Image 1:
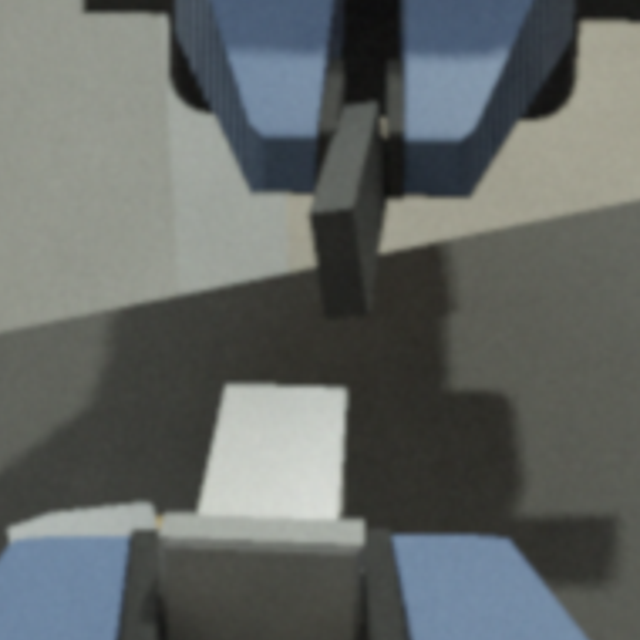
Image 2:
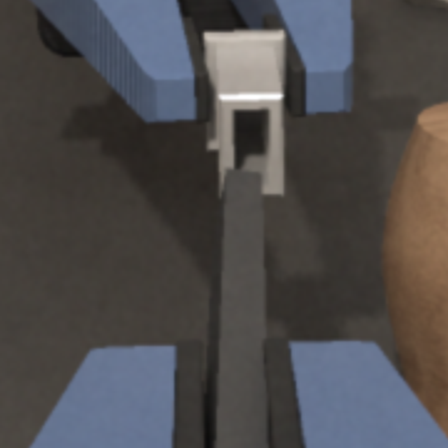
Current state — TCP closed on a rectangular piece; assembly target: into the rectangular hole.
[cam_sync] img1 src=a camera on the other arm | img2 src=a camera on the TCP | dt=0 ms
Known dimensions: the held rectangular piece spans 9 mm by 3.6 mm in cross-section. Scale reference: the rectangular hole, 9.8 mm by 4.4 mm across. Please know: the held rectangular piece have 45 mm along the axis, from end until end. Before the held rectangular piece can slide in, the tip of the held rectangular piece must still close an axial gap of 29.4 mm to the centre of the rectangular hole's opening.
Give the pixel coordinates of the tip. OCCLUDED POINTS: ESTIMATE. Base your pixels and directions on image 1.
(338, 264)

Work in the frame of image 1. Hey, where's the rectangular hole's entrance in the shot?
(285, 475)

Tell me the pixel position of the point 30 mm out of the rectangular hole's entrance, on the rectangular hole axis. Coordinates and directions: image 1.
(306, 309)

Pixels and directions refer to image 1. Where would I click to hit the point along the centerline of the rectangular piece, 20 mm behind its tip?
(353, 204)

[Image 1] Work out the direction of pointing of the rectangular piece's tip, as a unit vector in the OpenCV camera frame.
[-0.12, 0.31, -0.94]

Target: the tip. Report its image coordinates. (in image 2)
(236, 210)

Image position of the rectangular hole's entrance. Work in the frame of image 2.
(251, 147)

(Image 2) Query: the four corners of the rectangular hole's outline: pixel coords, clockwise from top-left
(232, 109), (269, 108), (269, 184), (234, 185)

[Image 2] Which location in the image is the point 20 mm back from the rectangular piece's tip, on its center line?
(235, 317)

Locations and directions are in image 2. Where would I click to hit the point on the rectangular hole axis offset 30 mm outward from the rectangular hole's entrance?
(263, 251)

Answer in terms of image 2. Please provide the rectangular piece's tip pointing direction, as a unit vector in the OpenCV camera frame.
[0.03, -0.44, 0.90]

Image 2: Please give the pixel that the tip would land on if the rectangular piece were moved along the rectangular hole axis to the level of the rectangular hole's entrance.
(229, 115)

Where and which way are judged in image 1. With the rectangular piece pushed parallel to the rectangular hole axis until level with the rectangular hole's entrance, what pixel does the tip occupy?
(324, 418)

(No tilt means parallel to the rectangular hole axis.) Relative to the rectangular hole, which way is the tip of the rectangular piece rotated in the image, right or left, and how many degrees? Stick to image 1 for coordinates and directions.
Left, 2 degrees

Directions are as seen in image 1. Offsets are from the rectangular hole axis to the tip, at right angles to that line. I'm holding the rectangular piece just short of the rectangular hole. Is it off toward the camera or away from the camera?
It's off toward the camera.

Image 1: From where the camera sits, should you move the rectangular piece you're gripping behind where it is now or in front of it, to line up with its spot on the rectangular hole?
Behind

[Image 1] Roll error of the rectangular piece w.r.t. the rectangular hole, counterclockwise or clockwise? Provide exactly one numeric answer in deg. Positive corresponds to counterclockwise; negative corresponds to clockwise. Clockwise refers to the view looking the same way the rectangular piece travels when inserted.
-10

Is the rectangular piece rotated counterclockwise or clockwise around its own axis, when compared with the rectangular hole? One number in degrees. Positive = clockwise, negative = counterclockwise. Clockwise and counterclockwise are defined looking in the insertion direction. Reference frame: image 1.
10

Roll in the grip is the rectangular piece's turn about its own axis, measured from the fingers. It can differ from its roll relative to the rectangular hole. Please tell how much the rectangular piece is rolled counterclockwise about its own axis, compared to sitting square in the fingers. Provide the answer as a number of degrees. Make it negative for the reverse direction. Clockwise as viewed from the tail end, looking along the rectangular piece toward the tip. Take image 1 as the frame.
-10

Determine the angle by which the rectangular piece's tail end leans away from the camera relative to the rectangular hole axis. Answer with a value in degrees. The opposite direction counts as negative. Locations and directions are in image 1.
4

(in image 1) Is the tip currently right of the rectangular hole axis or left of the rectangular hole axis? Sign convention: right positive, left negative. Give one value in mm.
2.2
